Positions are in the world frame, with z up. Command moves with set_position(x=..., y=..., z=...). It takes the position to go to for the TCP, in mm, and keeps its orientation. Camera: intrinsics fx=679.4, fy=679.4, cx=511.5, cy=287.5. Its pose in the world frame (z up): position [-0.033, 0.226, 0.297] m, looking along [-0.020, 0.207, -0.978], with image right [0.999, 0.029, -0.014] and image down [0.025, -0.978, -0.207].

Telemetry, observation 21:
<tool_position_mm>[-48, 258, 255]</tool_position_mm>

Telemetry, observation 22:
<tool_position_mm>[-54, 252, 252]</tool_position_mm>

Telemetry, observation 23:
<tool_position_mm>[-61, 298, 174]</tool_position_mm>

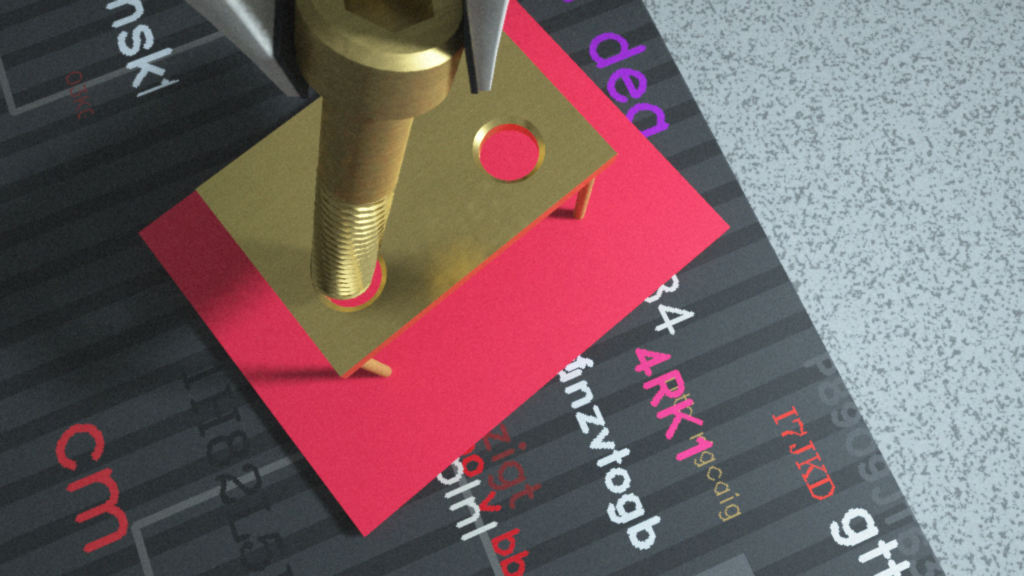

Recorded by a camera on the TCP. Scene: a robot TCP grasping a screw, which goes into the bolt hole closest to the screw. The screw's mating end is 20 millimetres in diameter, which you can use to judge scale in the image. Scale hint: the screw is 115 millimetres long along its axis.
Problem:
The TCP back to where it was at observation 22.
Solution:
set_position(x=-54, y=252, z=252)

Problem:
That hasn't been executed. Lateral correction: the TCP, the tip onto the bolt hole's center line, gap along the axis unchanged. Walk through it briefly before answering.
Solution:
Now at [-61, 298, 174]
Move by [0, 1, 0]
x: -61 + 0 = -61
y: 298 + 1 = 299
z: 174 + 0 = 174
So: set_position(x=-61, y=299, z=174)
